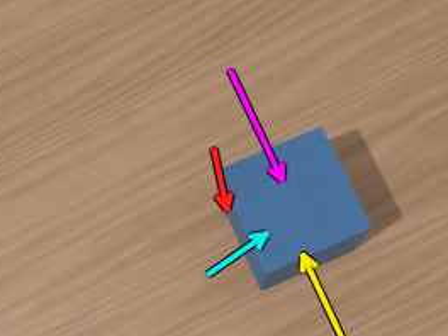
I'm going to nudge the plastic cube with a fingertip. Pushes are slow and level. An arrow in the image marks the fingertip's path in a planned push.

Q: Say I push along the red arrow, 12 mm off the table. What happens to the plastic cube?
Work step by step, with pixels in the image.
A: The push goes from [213, 149] to [226, 208].
In the image, it goes mostly down.
The center of mass is at [290, 212]. Projected to the push's height, it's at [288, 218].
The push's line passes left of the center of mass.
Pushing down, left of the center of mass, turns it counterclockwise.
Answer: It slides, and turns counterclockwise by about 35° (seen from above).
